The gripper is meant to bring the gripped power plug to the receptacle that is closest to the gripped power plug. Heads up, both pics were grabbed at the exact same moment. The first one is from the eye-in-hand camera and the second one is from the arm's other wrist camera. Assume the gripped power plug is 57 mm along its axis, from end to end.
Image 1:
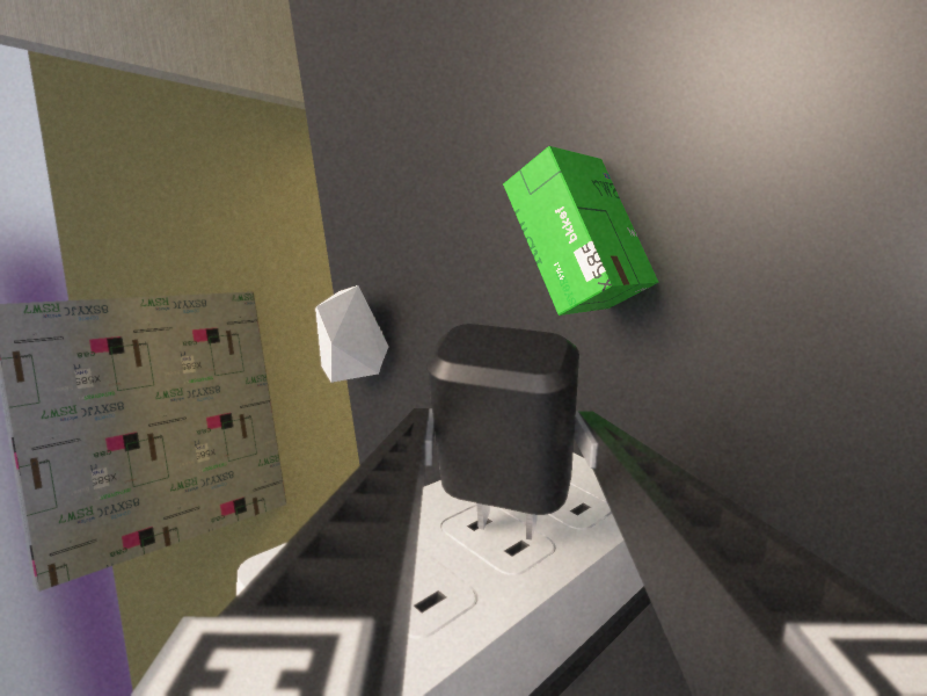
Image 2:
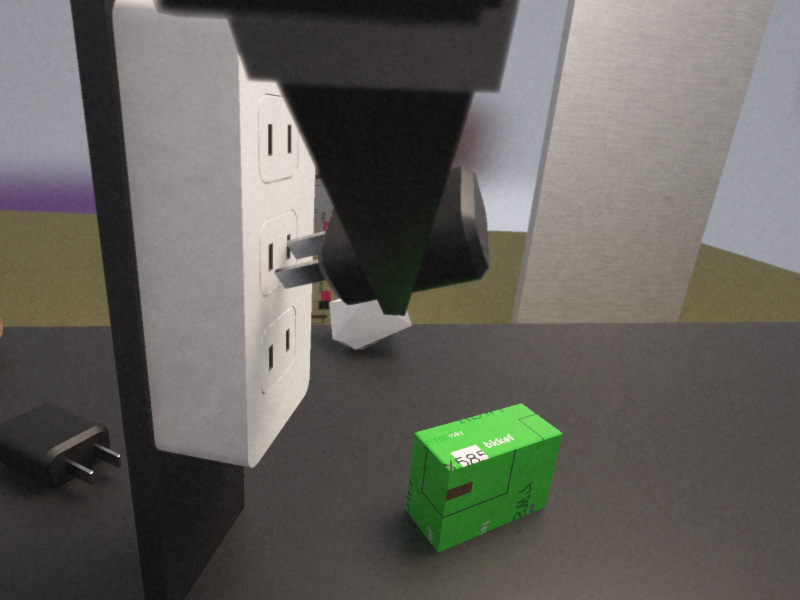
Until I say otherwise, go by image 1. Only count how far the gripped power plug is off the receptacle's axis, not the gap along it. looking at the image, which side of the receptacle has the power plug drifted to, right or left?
right

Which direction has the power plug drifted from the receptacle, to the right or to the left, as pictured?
It has drifted to the right.

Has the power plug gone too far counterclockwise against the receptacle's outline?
Yes

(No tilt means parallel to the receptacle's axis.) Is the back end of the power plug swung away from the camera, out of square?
No

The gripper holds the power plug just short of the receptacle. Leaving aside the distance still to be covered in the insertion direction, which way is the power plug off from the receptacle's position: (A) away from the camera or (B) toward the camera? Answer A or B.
A

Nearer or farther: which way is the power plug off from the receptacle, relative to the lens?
Farther

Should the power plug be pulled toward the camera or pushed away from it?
pulled

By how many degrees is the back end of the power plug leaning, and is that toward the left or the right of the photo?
8°, toward the left.

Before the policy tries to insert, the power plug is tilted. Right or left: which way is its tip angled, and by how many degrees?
Right, 8 degrees

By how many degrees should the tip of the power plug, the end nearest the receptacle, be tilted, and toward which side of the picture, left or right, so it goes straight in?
8° to the left

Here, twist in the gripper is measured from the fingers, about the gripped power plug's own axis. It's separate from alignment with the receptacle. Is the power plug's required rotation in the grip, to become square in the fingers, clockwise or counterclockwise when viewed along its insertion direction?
Counterclockwise

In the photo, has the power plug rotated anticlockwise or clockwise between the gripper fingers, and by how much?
It has rotated 18° clockwise between the fingers.
